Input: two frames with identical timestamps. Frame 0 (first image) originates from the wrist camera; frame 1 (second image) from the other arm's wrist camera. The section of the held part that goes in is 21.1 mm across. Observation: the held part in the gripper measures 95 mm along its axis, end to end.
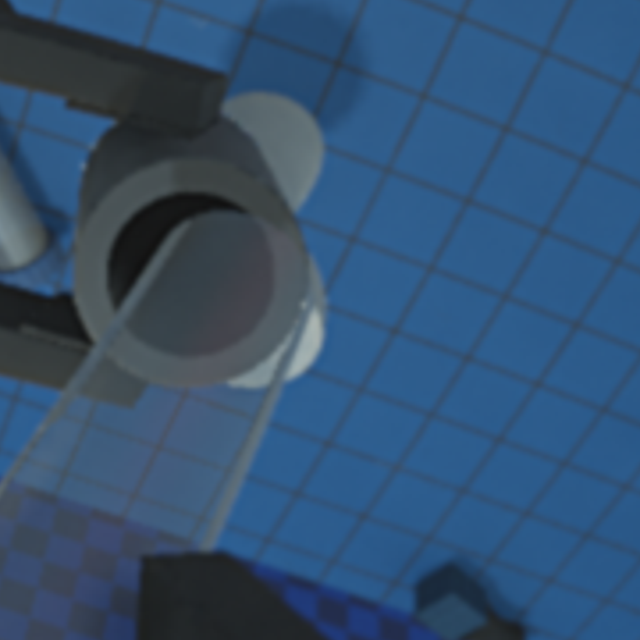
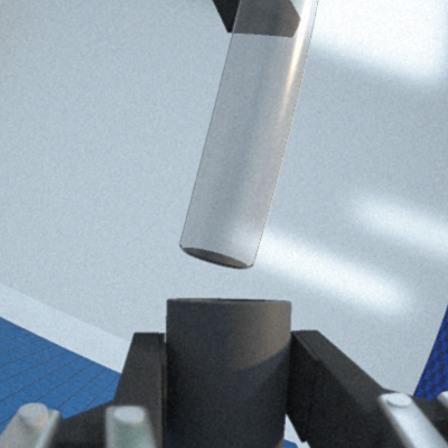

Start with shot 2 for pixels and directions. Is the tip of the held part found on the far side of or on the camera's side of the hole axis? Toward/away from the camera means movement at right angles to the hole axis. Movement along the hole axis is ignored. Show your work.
Shot 2: tip at (215, 257), hole at (229, 299)
Shot 1: tip at (235, 285), hole at (191, 275)
Let g be the gap along the axis, d the offset away from shot 2's camera, and s the offset to the right in shot 2
s ≈ -3.8 mm
In shot 2 it looks 11.2 mm out along the axis: 1.0 g + 0.03 d = 11.2
In shot 1 it looks 5.3 mm across the axis (right is positive): 0.85 d - 0.53 s = 5.3
Solving: g = 11.1 mm, d = 3.9 mm
Final answer: far side

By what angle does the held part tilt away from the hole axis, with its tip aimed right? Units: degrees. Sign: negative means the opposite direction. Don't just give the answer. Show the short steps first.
Tip at (215, 257)
50 mm back along its center line: (261, 78)
If it were straight, that would be at (214, 87)
The difference has a component of 45.7 px right
At about 3.59 px/mm, that's 45.7 / 3.59 = 12.7 mm
Its back end leans asin(12.7 / 50) = 15° that way, so its tip points left
Final answer: -15

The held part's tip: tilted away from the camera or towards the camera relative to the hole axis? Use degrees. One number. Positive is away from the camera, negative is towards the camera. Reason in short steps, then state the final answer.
If it were straight, the held part would be seen about 94° from end-on
It's seen about 80° from end-on
Its back end leans 94 - 80 = 14° towards the camera, so its tip points away from the camera
Final answer: 14
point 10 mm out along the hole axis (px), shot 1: (195, 298)
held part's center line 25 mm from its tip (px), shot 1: (184, 380)
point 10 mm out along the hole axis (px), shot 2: (229, 261)
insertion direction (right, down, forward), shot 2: [-0.02, 1.00, -0.02]
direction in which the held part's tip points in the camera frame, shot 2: [-0.24, 0.94, 0.24]
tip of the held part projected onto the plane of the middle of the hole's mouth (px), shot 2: (214, 299)
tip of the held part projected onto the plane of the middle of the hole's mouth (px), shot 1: (228, 260)

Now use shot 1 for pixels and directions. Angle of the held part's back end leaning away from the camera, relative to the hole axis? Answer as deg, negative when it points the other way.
5

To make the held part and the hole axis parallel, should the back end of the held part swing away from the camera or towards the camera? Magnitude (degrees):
5 degrees towards
